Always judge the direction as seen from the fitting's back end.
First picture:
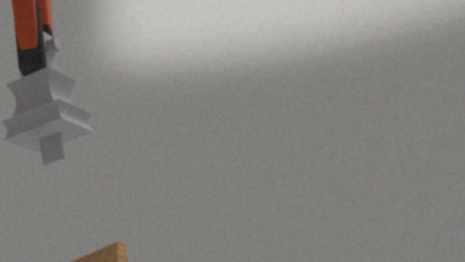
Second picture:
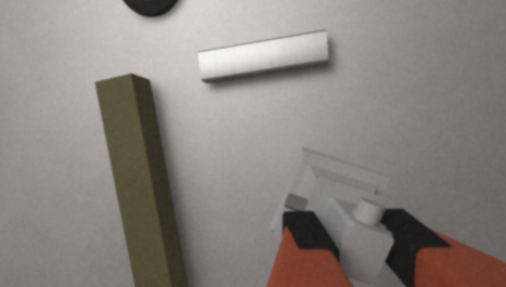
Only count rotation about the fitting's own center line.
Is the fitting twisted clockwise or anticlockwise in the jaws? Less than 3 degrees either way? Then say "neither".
Clockwise
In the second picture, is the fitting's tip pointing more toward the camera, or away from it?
Away
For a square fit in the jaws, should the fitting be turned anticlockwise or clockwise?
Anticlockwise
